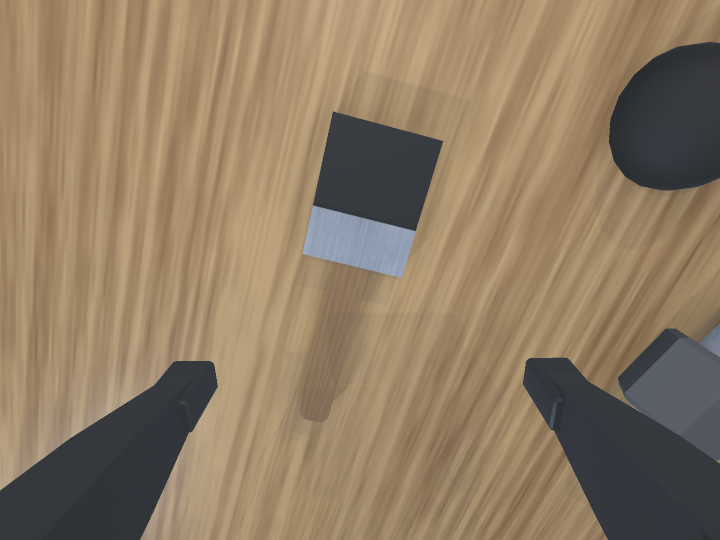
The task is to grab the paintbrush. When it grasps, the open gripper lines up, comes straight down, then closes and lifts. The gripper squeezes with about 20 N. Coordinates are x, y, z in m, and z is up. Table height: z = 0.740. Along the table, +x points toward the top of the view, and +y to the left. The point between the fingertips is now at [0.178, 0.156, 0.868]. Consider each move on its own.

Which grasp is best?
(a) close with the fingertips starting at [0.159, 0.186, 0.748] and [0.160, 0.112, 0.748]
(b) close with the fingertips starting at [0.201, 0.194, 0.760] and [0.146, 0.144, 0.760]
(a)
